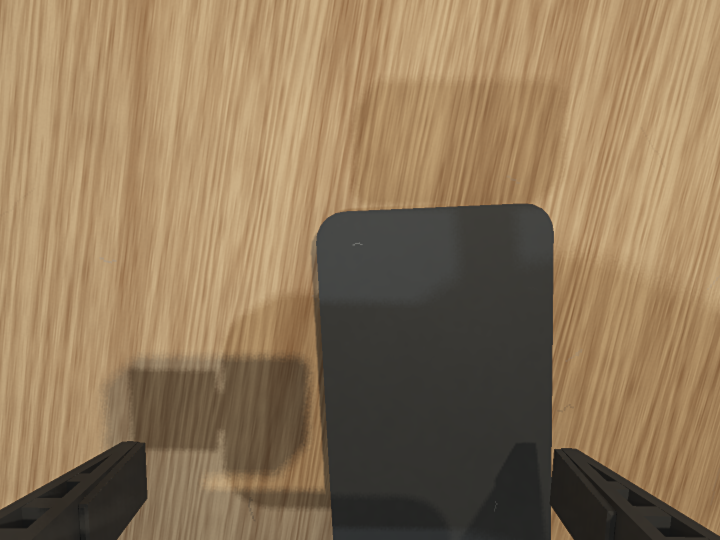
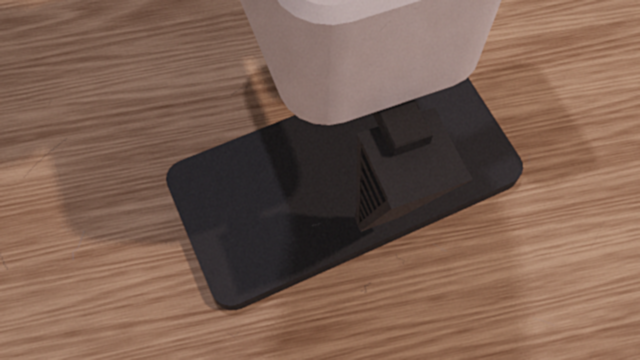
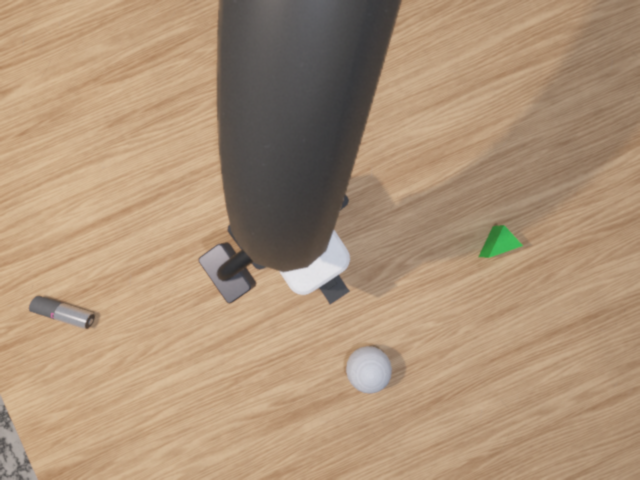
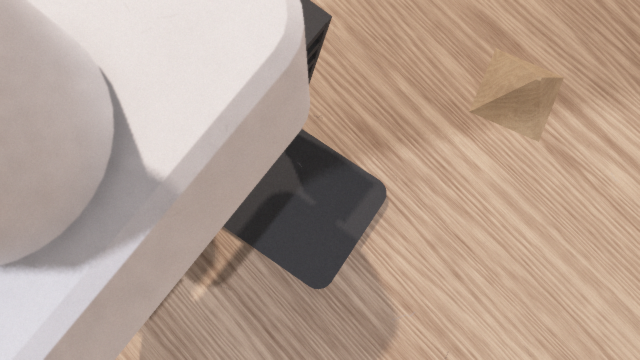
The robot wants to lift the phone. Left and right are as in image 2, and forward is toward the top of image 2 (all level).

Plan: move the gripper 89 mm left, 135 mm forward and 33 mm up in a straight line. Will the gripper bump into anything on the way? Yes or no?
No
